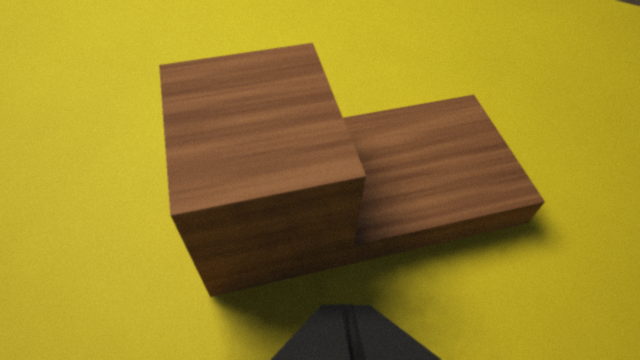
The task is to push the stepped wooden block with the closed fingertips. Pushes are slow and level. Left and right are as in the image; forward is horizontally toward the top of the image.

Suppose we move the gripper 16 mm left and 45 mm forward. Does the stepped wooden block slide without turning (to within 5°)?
No.
